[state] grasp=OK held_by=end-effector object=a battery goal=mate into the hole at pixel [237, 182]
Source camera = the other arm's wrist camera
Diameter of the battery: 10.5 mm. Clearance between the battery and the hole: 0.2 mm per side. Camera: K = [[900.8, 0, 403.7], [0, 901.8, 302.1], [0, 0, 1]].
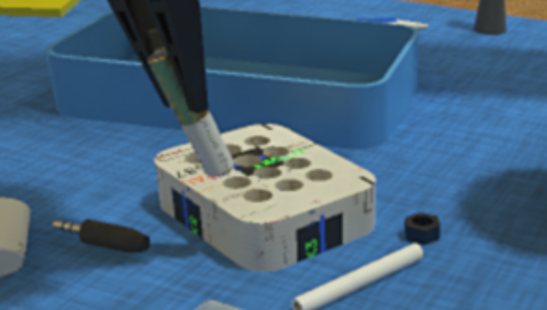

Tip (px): (220, 169)
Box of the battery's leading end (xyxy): [207, 161, 233, 176]
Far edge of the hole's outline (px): (236, 176)
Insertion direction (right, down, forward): [-0.03, 0.84, 0.55]
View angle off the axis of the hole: 64 degrees
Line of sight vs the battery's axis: 69 degrees
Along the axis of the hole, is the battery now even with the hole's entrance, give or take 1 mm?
No
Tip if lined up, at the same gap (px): (234, 146)
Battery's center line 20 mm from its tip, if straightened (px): (215, 114)
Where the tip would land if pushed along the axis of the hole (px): (224, 206)
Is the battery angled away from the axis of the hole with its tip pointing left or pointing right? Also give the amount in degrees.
20 degrees right
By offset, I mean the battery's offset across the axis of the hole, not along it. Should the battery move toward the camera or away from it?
away
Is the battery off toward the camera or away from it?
toward
